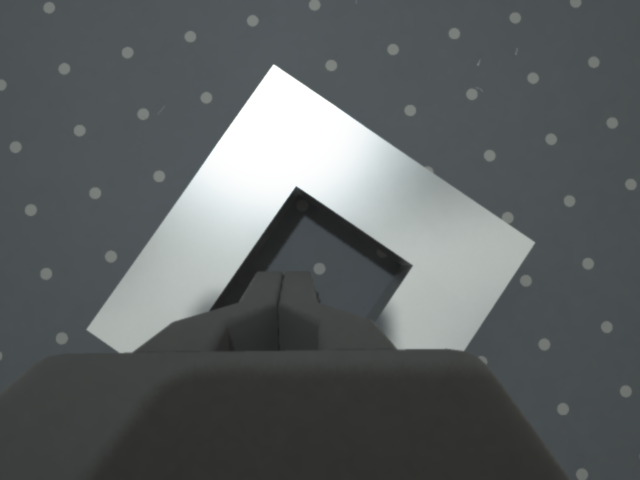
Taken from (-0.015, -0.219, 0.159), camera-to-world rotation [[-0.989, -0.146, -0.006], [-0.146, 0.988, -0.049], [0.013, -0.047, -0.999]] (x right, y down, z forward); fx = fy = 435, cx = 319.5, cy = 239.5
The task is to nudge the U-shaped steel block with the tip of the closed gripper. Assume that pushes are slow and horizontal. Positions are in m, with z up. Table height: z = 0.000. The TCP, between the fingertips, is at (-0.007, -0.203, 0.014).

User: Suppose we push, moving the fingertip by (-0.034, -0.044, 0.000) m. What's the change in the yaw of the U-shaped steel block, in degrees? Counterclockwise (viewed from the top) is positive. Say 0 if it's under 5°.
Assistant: 0
